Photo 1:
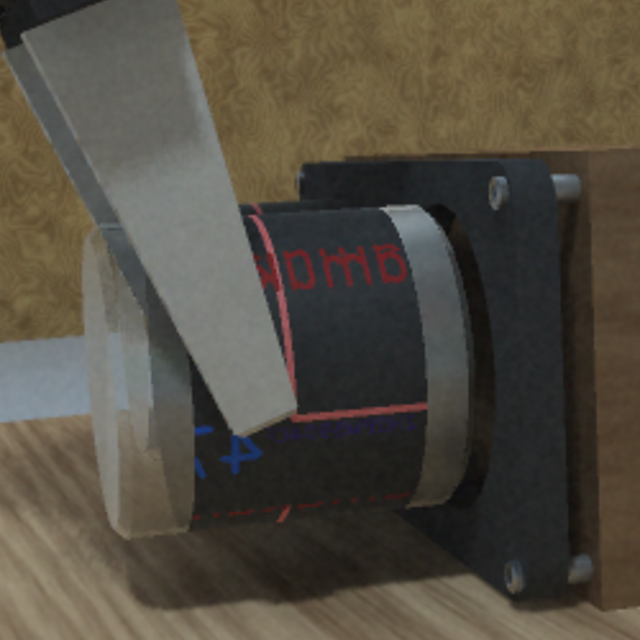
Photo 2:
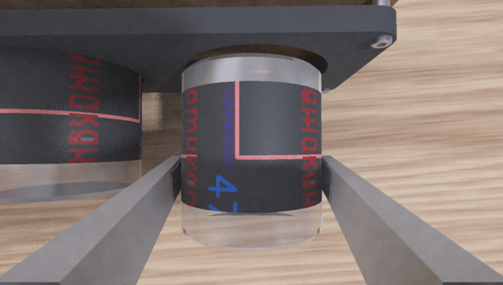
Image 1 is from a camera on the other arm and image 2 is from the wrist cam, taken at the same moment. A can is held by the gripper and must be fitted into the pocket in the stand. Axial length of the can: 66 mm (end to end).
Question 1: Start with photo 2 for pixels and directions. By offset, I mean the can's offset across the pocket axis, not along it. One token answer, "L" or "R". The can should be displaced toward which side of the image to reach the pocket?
R
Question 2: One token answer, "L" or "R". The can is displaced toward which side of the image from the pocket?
L
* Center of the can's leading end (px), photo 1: (431, 354)
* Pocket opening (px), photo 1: (445, 357)
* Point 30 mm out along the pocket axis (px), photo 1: (298, 370)
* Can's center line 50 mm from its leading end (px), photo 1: (183, 376)
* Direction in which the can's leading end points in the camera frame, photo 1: [0.96, -0.09, 0.25]
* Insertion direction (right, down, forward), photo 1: [0.96, -0.09, 0.25]
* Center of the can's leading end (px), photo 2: (251, 76)
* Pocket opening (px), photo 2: (256, 71)
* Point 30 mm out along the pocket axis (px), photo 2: (256, 139)
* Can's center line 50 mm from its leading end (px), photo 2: (251, 189)
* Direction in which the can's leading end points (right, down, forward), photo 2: [0.00, -1.00, 0.02]
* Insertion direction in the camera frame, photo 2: [0.00, -1.00, 0.02]
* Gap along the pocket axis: 2.1 mm
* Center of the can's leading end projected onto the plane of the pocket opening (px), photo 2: (251, 71)
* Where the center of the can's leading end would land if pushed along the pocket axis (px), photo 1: (441, 354)
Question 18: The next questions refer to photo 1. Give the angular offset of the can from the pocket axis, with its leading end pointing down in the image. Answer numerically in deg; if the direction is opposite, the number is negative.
0
